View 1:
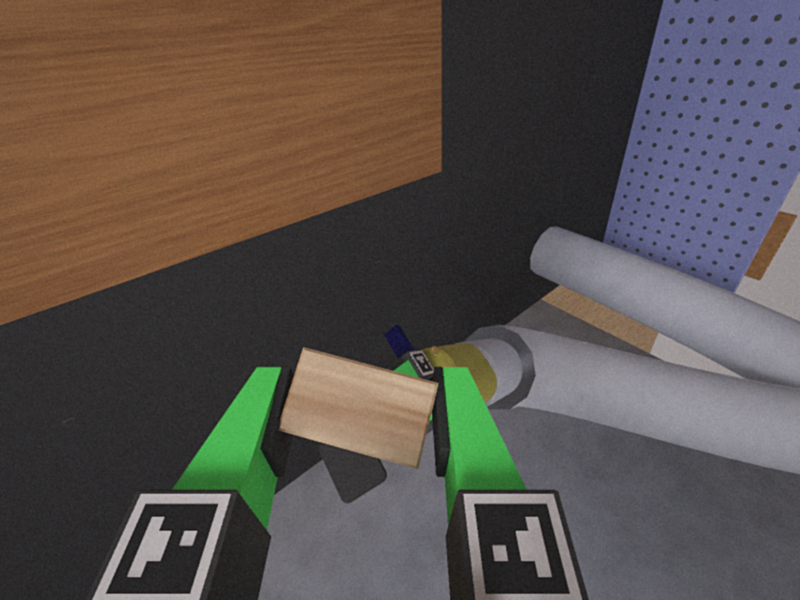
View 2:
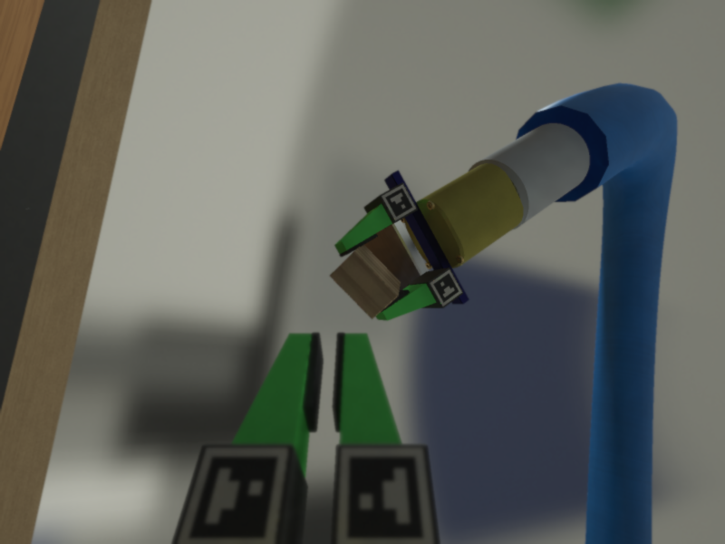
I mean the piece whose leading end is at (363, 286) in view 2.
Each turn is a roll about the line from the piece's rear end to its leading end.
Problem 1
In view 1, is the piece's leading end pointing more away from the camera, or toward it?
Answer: Away

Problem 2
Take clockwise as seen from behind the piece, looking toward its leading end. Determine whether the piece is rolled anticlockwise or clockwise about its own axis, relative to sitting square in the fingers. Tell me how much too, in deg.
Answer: 14.7° clockwise

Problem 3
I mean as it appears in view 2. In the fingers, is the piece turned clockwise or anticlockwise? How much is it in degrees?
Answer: 14.7° anticlockwise
